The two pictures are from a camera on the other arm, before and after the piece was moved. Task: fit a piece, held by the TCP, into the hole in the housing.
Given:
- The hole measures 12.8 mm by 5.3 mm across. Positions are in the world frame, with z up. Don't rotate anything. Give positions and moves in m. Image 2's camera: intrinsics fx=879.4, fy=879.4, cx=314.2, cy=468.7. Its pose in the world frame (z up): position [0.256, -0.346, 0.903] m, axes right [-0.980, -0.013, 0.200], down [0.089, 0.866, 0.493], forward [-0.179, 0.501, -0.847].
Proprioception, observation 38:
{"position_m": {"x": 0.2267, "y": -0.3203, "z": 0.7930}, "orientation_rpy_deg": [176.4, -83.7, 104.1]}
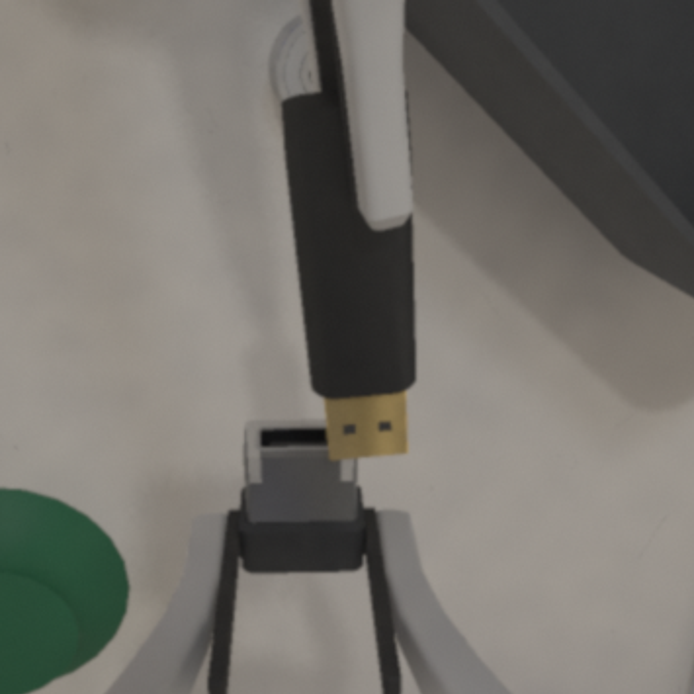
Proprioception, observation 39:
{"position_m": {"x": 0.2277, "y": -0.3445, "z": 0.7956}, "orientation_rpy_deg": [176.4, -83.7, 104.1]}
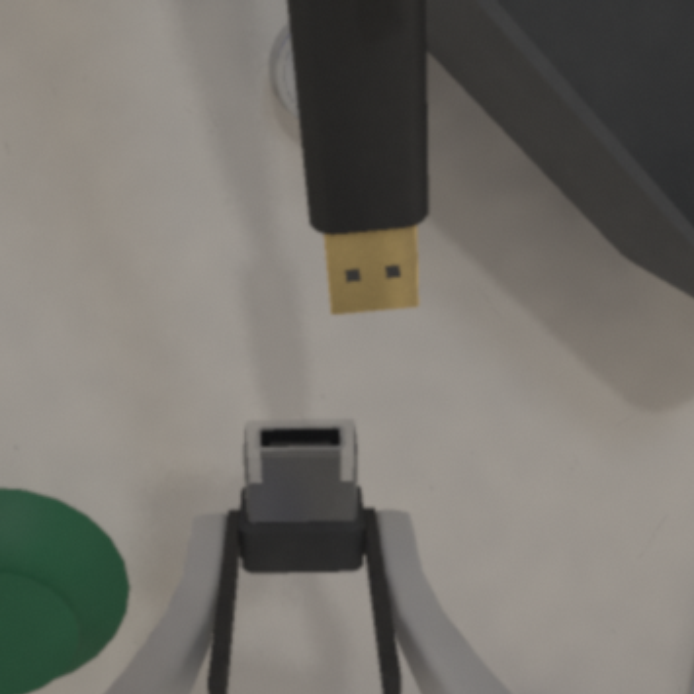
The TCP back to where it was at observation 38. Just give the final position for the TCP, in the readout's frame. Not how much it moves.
{"x": 0.2267, "y": -0.3203, "z": 0.7930}
